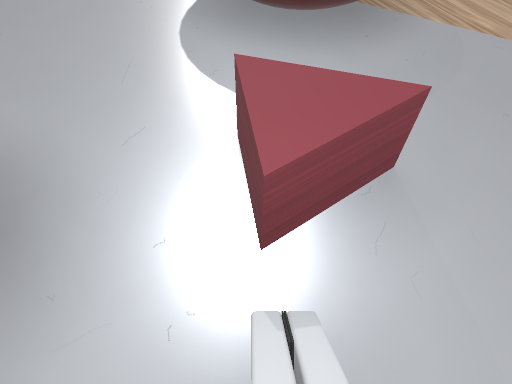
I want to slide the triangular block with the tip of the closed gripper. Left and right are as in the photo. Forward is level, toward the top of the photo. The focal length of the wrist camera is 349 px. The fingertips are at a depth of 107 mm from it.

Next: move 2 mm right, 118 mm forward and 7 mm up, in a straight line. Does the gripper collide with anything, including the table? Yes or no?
Yes

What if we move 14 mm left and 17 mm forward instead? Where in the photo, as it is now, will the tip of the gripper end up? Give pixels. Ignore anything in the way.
(238, 287)

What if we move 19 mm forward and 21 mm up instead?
(285, 249)
